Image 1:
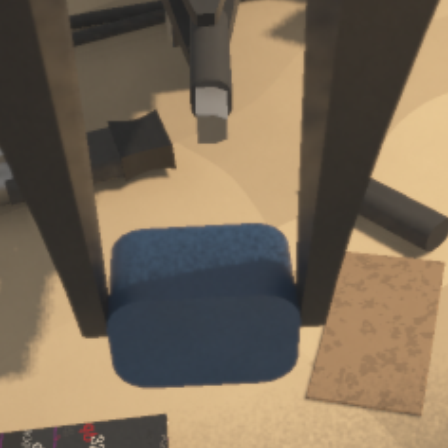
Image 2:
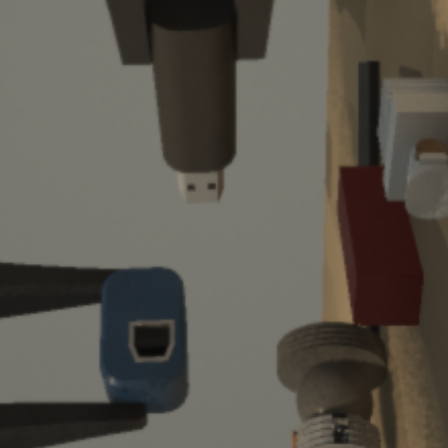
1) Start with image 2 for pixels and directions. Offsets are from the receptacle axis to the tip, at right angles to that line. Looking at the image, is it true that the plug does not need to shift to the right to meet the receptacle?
Yes
